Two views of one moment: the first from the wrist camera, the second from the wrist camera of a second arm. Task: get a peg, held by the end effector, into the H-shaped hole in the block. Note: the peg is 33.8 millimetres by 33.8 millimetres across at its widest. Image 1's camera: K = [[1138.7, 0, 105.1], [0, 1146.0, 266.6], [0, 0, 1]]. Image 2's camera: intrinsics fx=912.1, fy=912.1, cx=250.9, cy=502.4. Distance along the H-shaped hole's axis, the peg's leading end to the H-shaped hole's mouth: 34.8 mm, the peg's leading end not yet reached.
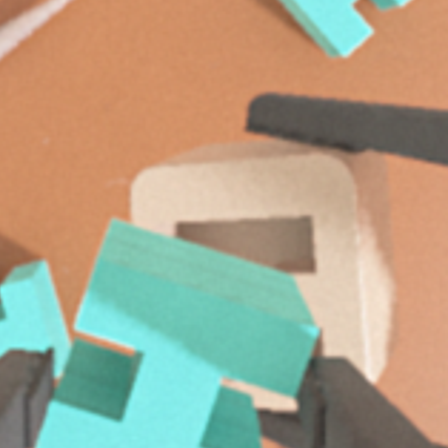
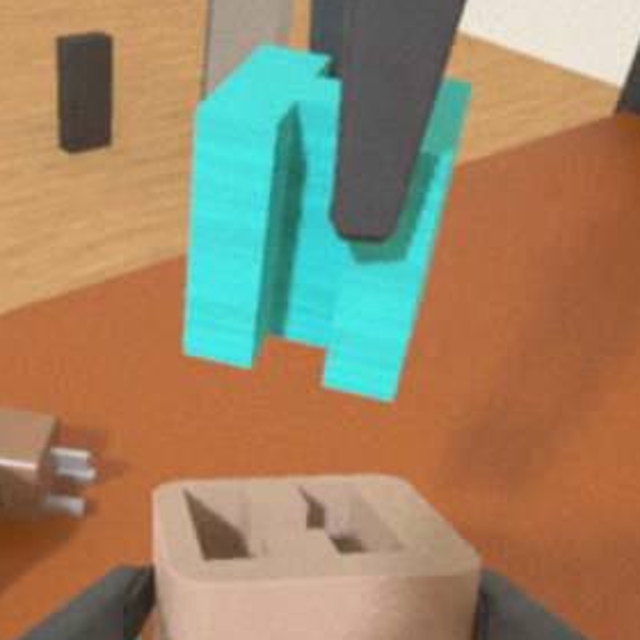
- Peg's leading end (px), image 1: (173, 335)
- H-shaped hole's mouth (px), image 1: (237, 301)
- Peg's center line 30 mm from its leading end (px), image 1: (172, 385)
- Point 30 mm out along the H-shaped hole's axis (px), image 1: (187, 343)
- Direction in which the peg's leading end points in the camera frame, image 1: [0.07, -0.20, 0.98]
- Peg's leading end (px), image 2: (309, 325)
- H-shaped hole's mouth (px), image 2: (285, 517)
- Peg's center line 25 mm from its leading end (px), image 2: (332, 181)
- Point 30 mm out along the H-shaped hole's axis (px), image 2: (292, 354)
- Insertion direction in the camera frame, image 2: [-0.03, 0.93, 0.36]
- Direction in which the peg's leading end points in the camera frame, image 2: [-0.09, 0.75, 0.66]
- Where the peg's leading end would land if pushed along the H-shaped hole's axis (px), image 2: (300, 515)
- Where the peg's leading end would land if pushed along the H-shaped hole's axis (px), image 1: (233, 288)
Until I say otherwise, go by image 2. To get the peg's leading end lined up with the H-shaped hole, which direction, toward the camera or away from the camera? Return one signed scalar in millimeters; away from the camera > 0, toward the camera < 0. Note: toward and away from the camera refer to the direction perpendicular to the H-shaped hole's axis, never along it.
-1
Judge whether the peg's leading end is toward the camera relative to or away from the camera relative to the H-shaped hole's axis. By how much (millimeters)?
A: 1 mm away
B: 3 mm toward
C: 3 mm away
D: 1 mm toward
A
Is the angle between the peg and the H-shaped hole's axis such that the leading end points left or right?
Left
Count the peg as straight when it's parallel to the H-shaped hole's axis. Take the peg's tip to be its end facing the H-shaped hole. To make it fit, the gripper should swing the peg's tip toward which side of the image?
Right
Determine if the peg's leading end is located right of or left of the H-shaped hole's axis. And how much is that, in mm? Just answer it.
Right, 3 mm
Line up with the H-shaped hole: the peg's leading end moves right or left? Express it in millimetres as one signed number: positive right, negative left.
-3
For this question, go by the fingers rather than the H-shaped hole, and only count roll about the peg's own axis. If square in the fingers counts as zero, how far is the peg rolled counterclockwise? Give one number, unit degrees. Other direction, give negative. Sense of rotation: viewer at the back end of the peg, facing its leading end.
-17
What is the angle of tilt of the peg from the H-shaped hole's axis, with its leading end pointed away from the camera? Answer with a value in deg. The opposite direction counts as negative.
20
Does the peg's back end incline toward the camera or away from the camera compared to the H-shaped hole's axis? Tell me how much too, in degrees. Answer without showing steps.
Toward, 20°
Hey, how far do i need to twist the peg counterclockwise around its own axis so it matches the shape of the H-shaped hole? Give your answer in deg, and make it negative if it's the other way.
24
